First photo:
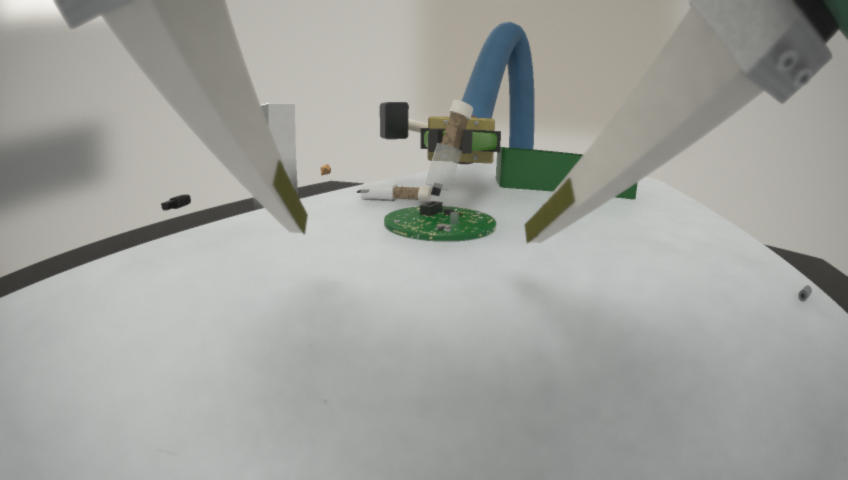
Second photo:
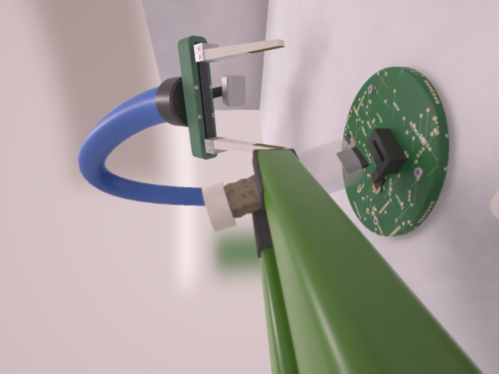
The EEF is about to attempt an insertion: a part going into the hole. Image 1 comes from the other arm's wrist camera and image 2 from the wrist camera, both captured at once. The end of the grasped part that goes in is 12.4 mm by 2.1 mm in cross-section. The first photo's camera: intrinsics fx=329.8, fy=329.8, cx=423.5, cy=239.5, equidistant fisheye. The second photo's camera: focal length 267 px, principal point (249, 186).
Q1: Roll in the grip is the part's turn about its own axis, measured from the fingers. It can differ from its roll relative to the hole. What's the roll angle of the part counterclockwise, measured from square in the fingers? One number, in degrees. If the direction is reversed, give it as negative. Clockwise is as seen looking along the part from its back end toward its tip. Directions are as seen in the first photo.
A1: -21.4
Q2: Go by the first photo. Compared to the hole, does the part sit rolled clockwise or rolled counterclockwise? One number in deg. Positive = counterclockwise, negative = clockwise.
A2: -3.3
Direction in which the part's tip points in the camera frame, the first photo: [-0.29, 0.93, 0.20]
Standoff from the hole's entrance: 6.7 mm
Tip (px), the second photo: (362, 156)
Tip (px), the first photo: (434, 195)
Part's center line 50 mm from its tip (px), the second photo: (261, 190)
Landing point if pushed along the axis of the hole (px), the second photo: (375, 155)
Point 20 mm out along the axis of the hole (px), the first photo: (432, 178)
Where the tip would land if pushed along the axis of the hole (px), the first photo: (434, 203)
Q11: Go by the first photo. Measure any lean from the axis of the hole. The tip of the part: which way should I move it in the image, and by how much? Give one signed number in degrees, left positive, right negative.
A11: -15.9°
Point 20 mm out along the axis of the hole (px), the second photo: (335, 152)
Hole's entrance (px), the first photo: (431, 203)
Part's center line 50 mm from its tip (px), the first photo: (453, 134)
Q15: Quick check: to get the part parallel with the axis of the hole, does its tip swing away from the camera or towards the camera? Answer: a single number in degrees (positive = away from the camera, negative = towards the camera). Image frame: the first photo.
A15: +6.5
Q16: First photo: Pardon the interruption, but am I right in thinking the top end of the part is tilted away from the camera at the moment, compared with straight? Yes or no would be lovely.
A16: Yes
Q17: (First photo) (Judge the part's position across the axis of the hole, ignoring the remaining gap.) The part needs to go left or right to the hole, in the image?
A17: Left
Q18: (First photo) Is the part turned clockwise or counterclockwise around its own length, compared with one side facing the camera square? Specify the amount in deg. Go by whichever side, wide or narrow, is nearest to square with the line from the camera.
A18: Unclear from this view: somewhere between 37.0° clockwise and 7.0° clockwise. I'd look again from closer, or from another side.
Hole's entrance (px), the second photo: (377, 151)
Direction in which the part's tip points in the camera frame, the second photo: [0.94, -0.33, 0.05]
